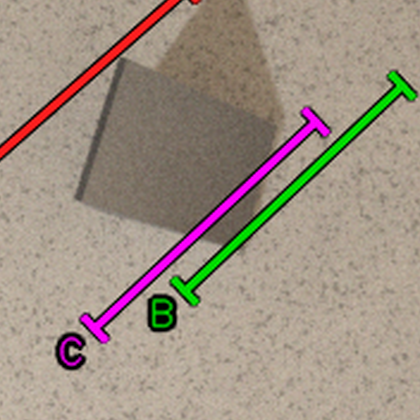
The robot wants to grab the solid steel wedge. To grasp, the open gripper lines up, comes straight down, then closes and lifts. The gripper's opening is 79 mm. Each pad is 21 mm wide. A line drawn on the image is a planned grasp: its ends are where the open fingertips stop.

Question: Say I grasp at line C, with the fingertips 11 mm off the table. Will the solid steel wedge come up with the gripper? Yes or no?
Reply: No
